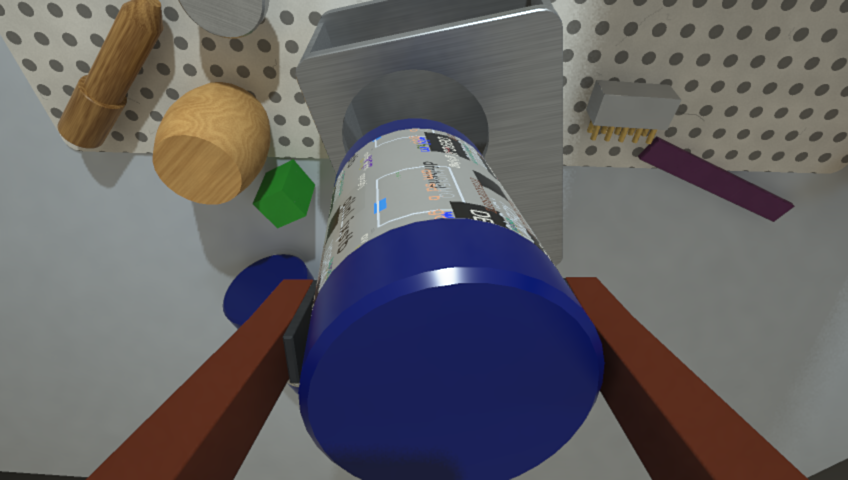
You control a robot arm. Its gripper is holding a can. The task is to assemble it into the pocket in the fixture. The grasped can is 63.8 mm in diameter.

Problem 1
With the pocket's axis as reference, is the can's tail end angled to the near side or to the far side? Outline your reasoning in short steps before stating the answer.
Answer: Leading end at (413, 195)
50 mm back along its center line: (426, 257)
If it were straight, that would be at (408, 289)
The difference has a component of 28.0 px to the near side
At about 2.05 px/mm, that's 28.0 / 2.05 = 13.7 mm
Its tail end leans asin(13.7 / 50) = 16° that way, so its leading end points to the far side
Final answer: Near side

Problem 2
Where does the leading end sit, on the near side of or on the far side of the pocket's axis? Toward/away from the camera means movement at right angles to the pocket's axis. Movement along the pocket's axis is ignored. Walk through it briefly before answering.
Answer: Leading end at (413, 195), pocket at (415, 140)
Gap along the axis ≈ 37.5 mm
Pushed straight in, it lands at (415, 144)
Its miss has a component of 4.0 px to the far side
Scale that way ≈ 1.85 px/mm
Offset = 4.0 / 1.85 = 2.2 mm
Final answer: Far side

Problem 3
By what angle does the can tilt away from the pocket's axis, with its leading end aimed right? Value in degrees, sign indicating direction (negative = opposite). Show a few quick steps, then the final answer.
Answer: Leading end at (413, 195)
50 mm back along its center line: (426, 257)
If it were straight, that would be at (408, 289)
The difference has a component of 15.4 px right
At about 3.08 px/mm, that's 15.4 / 3.08 = 5.0 mm
Its tail end leans asin(5.0 / 50) = 6° that way, so its leading end points left
Final answer: -6
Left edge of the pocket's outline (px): (342, 136)
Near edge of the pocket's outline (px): (419, 69)
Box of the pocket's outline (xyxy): [342, 69, 489, 197]
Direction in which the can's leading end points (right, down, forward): [-0.10, -0.48, 0.87]
